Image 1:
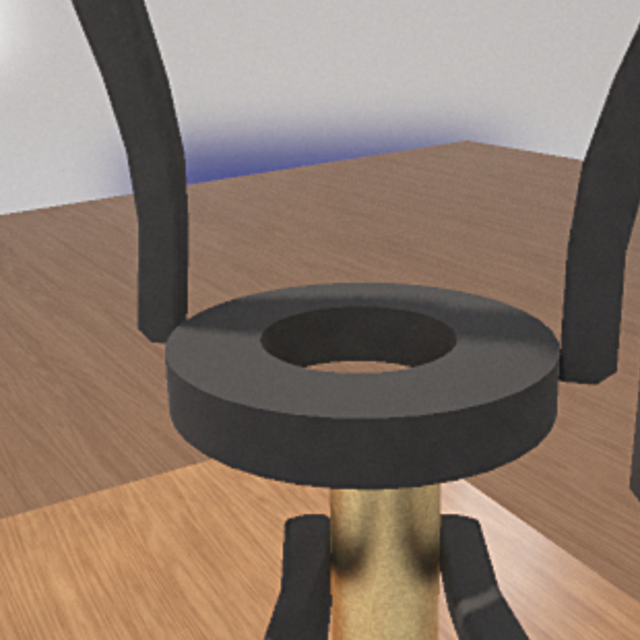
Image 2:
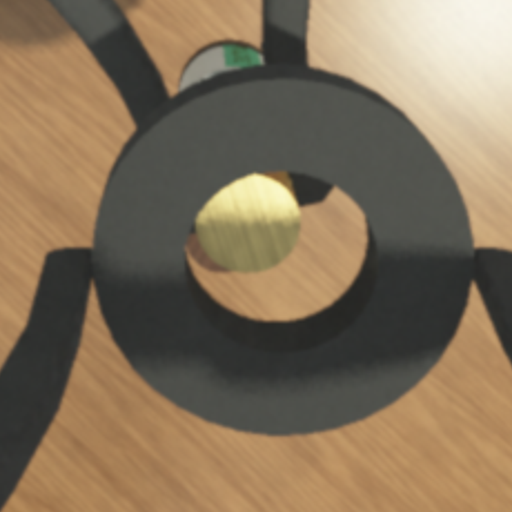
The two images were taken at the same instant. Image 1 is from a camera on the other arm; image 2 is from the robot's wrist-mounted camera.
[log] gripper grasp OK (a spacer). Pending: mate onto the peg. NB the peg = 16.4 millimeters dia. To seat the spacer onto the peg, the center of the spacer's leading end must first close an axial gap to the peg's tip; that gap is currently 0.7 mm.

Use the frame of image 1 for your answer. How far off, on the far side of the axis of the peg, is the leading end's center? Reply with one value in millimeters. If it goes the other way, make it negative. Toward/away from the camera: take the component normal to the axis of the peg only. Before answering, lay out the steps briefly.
Image 1: leading end at (358, 396), peg at (384, 408)
Image 2: leading end at (275, 237), peg at (248, 224)
Let g be the gap along the axis, d the offset away from image 1's camera, and s the offset to the right in image 1
s ≈ -3.8 mm
In image 1 it looks 1.7 mm out along the axis: 0.91 g + 0.41 d + 0.01 s = 1.7
In image 2 it looks 2.4 mm out along the axis: 0.39 g + 0.92 d + 0.07 s = 2.4
Solving: g = 0.7 mm, d = 2.6 mm
Final answer: +2.6

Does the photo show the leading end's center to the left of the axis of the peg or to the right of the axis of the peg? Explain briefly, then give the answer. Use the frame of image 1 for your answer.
Leading end at (358, 396), peg at (384, 408)
Gap along the axis ≈ 0.7 mm
Pushed straight on, it lands at (358, 400)
Its miss has a component of 26.0 px left
Scale that way ≈ 6.89 px/mm
Offset = 26.0 / 6.89 = 3.8 mm
Final answer: Left

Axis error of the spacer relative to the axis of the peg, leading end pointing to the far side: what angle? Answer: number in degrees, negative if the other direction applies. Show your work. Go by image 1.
Leading end at (358, 396)
10 mm back along its center line: (357, 332)
If it were straight, that would be at (357, 332)
The difference has a component of 0.1 px to the far side
At about 2.32 px/mm, that's 0.1 / 2.32 = 0.0 mm
Its tail end leans asin(0.0 / 10) = 0° that way
Final answer: 0
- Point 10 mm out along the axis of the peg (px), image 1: (384, 343)
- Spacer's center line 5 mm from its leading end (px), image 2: (278, 250)
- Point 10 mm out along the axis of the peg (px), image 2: (251, 251)
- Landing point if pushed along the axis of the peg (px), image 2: (275, 235)

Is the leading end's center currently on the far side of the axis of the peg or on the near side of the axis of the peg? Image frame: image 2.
Far side

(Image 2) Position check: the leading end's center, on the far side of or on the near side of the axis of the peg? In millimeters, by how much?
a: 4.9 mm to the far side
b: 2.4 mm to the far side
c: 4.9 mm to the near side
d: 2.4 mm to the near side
b
